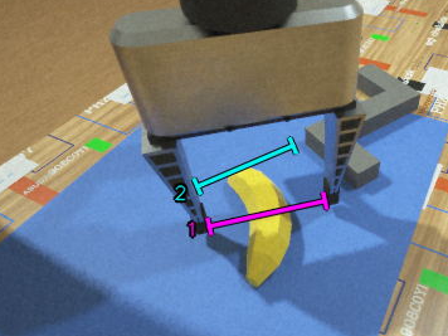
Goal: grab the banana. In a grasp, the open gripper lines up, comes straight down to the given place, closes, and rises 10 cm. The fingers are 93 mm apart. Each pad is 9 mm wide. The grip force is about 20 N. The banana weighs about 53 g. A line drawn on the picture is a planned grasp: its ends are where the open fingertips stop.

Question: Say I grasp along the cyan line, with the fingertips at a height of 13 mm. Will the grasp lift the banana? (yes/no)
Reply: no
